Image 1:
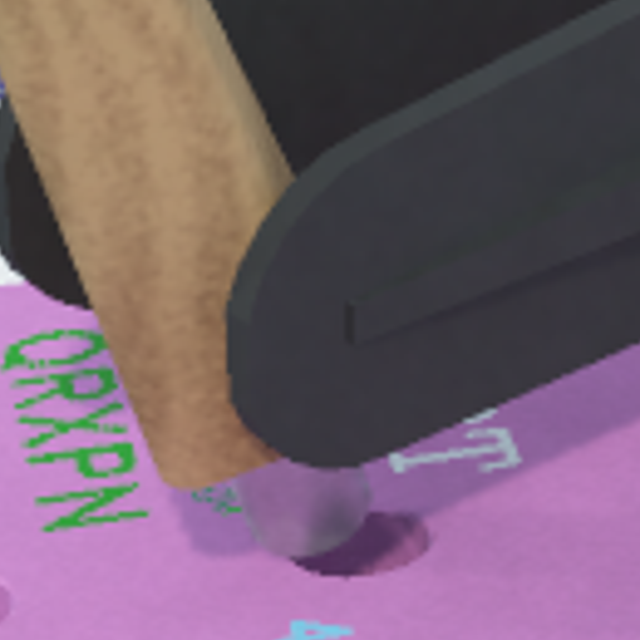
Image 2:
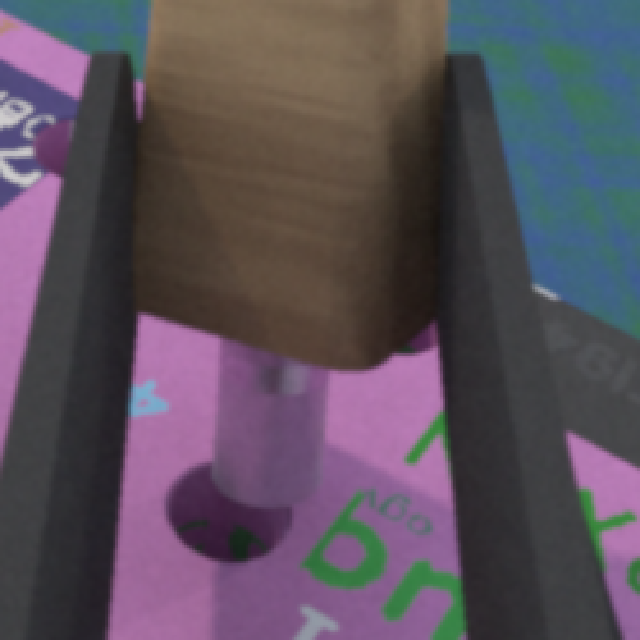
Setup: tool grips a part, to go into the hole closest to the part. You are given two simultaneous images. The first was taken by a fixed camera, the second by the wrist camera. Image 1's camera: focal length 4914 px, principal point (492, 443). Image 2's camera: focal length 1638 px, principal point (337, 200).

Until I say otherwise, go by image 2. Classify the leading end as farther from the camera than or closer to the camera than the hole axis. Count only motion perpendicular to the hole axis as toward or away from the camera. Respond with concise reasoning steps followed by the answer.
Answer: Image 2: leading end at (266, 480), hole at (228, 510)
Image 1: leading end at (312, 513), hole at (360, 541)
Let g be the gap along the axis, d the offset away from image 2's camera, and s the offset to the right in image 2
s ≈ 2.4 mm
In image 2 it looks 2.9 mm out along the axis: 0.64 g + 0.77 d - 0.01 s = 2.9
In image 1 it looks 2.3 mm out along the axis: 0.89 g - 0.21 d + 0.41 s = 2.3
Solving: g = 2.0 mm, d = 2.1 mm
Answer: farther
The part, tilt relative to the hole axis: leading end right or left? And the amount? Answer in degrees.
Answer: right, 8 deg
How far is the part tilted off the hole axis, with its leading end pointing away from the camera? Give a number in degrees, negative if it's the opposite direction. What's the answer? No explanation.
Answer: -19
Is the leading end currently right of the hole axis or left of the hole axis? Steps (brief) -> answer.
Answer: Leading end at (266, 480), hole at (228, 510)
Gap along the axis ≈ 2.0 mm
Pushed straight in, it lands at (262, 496)
Its miss has a component of 30.0 px right
Scale that way ≈ 12.51 px/mm
Offset = 30.0 / 12.51 = 2.4 mm
Answer: right
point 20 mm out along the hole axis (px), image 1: (331, 276)
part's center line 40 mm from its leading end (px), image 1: (121, 80)
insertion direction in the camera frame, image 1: [0.08, 0.89, 0.44]
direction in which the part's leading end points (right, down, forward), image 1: [0.28, 0.69, 0.67]
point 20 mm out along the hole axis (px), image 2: (268, 333)
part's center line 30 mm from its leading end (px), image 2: (292, 122)
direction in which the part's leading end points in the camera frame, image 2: [-0.08, 0.94, 0.34]
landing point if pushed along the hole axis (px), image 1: (315, 538)
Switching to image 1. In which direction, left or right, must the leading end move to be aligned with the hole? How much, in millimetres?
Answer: right, 3.0 mm
